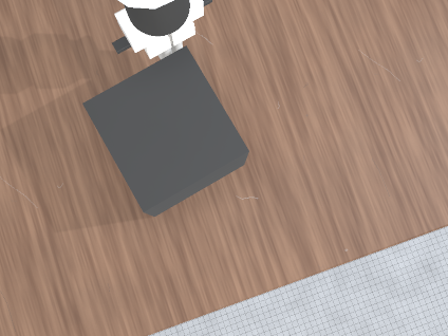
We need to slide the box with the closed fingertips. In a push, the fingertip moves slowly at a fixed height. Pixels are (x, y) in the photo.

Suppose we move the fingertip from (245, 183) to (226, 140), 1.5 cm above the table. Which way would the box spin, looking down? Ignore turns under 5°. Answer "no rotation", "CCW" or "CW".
CCW
